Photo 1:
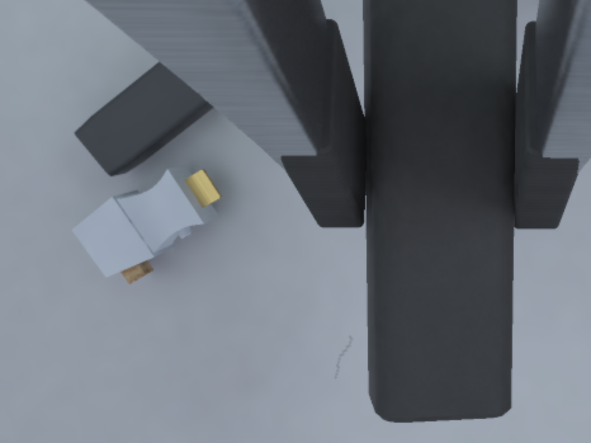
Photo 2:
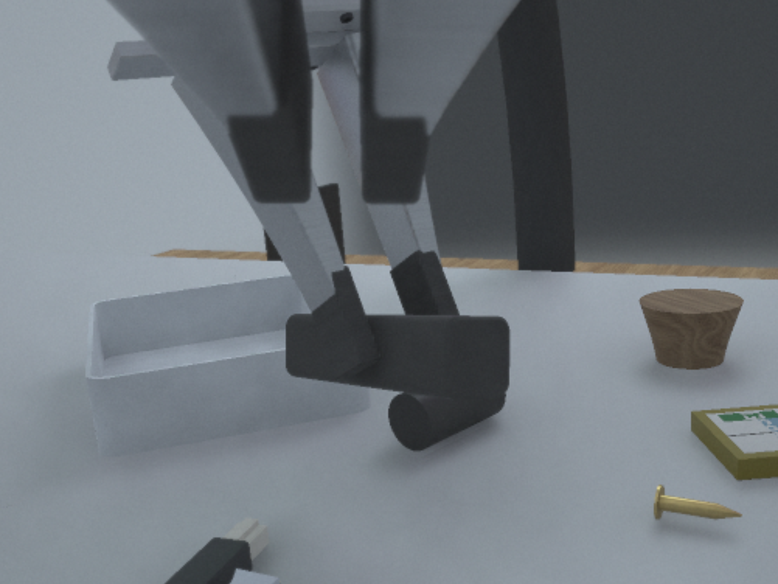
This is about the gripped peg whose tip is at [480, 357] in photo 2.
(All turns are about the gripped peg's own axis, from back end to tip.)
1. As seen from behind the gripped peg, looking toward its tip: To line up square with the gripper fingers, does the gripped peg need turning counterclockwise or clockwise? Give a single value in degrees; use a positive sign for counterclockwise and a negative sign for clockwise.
-12
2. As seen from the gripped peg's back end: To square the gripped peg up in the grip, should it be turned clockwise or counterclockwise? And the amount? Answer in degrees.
12° clockwise
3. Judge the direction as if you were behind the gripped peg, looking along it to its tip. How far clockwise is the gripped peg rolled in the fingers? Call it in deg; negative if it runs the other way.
-12
